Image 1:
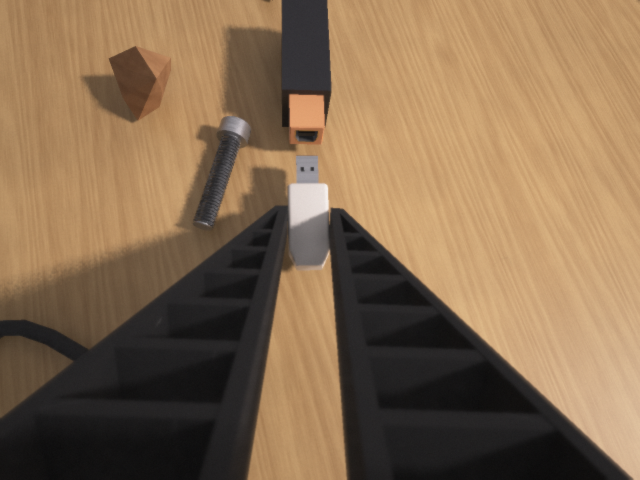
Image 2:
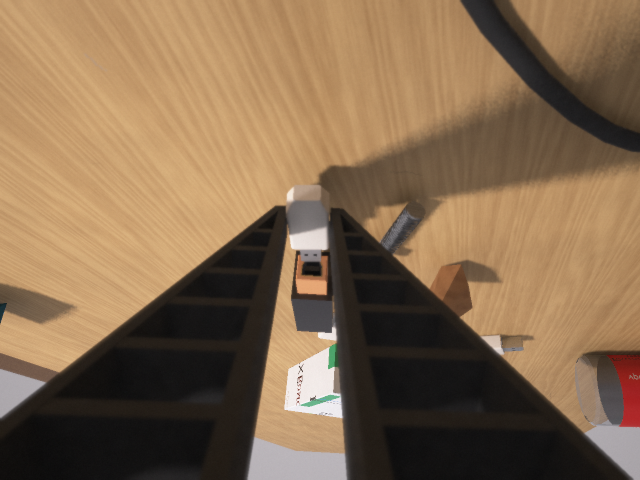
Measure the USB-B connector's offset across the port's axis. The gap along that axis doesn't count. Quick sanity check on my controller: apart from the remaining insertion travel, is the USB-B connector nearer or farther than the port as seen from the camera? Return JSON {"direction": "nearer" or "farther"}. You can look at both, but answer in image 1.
{"direction": "farther"}
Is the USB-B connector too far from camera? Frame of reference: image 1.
Yes
